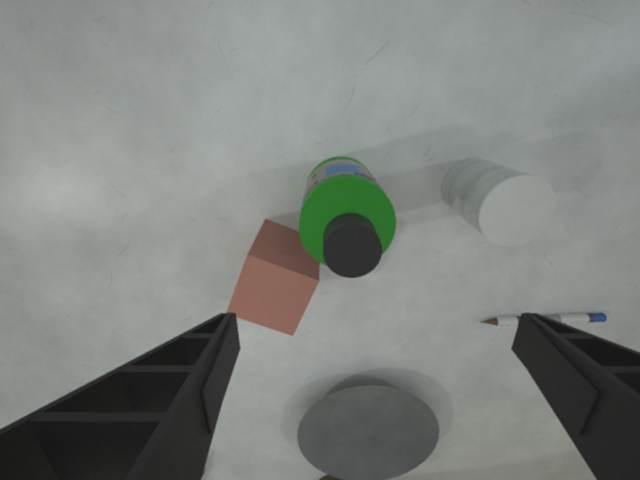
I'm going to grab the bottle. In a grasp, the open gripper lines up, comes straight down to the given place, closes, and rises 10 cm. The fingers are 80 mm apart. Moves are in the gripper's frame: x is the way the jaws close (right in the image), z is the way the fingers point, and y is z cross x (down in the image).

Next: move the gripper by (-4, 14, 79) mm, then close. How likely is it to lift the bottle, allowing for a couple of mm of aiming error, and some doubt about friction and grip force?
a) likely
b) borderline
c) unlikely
a
